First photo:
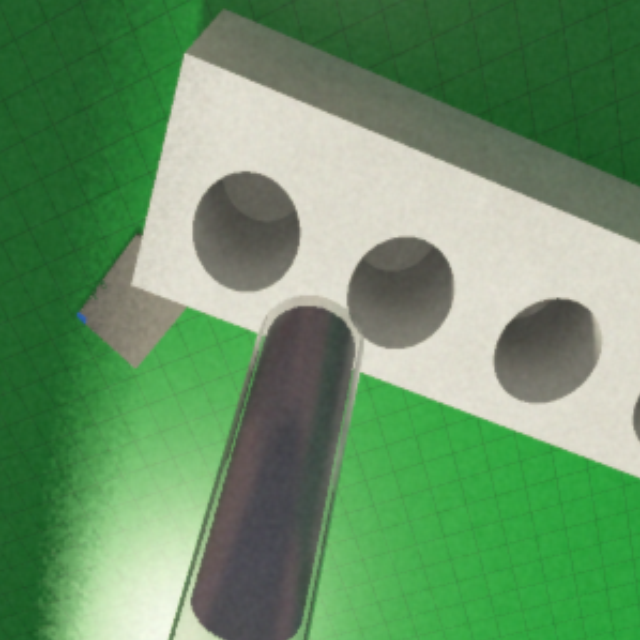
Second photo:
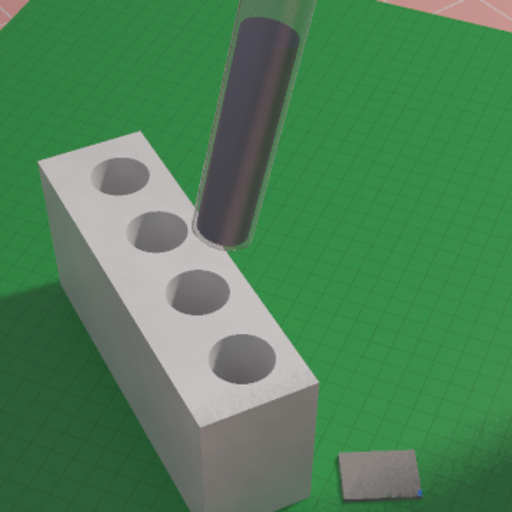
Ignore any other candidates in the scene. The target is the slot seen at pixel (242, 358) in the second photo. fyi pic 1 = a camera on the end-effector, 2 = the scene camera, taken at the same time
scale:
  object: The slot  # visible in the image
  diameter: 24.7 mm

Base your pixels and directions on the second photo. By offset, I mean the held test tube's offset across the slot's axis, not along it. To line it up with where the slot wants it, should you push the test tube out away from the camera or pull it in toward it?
Pull in
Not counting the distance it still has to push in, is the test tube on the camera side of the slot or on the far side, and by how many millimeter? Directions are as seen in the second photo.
On the far side, 17.6 mm.
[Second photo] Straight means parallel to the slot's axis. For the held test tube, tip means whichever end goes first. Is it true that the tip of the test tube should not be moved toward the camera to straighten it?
Yes
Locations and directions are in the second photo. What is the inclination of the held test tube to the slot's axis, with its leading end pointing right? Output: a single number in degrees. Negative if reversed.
-13
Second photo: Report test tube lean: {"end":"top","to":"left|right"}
{"end":"top","to":"right"}
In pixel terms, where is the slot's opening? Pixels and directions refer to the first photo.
[246, 234]
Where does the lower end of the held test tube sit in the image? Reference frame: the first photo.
[311, 343]
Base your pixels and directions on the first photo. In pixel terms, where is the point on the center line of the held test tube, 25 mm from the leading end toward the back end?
[291, 425]
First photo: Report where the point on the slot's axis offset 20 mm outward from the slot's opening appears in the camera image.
[236, 263]
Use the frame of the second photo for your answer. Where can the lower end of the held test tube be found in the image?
[221, 233]
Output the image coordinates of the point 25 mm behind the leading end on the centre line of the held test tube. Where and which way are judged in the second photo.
[237, 168]
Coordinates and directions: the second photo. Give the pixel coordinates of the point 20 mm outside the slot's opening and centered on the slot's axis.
[241, 318]
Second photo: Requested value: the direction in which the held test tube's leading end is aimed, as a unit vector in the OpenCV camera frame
[-0.23, 0.64, 0.74]
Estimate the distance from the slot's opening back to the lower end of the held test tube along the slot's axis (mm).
42.6
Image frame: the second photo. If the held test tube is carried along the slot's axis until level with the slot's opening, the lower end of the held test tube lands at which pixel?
[223, 323]
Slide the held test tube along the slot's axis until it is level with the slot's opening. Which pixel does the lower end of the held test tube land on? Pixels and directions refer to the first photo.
[320, 272]
